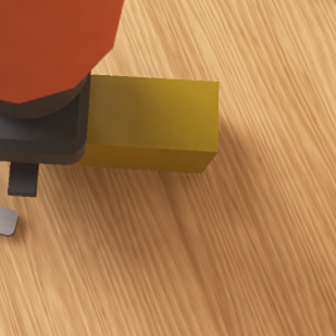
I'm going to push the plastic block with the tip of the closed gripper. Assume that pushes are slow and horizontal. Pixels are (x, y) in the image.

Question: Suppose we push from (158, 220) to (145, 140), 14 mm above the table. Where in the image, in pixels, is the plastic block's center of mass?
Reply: (145, 125)

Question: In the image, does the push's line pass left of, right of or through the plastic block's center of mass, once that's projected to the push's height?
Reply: Through it

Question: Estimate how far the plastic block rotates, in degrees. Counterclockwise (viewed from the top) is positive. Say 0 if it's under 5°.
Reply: 0
